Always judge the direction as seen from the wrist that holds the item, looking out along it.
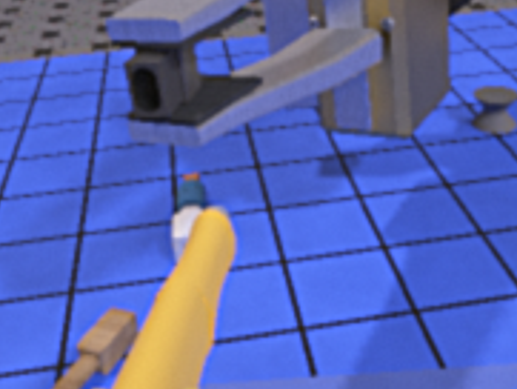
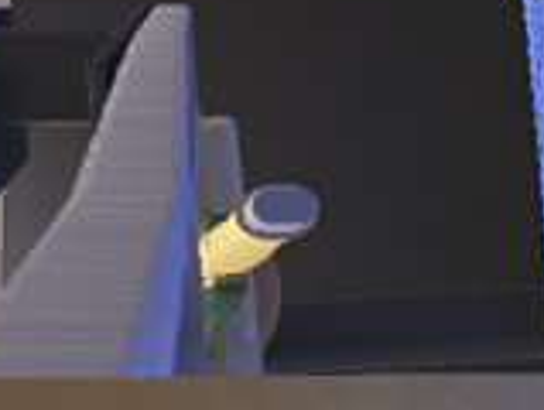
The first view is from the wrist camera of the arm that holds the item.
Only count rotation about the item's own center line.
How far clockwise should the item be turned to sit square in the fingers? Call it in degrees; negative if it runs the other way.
5.5
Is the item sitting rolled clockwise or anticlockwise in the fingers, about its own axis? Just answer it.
anticlockwise
